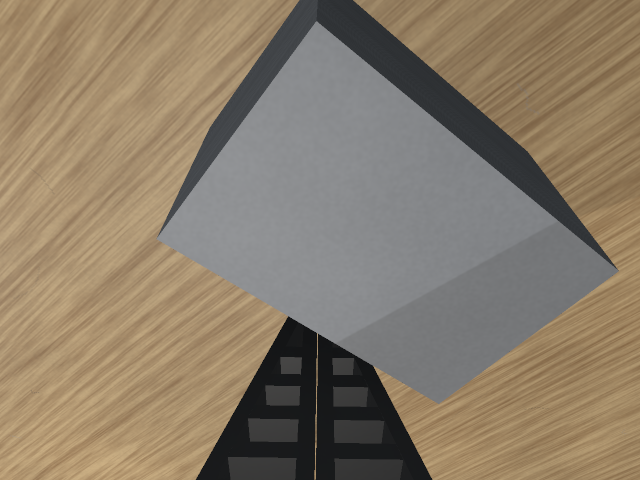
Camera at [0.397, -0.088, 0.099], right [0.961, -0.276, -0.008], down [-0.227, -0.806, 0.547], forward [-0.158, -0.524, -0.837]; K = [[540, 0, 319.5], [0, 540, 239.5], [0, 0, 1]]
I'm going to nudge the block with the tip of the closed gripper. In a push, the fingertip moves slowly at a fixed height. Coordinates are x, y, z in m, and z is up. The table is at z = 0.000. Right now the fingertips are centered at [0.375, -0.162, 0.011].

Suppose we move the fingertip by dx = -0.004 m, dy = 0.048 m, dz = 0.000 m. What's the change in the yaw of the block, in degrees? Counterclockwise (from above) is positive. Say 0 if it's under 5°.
-22

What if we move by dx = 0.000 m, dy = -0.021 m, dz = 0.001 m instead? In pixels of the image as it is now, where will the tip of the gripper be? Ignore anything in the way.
[342, 383]
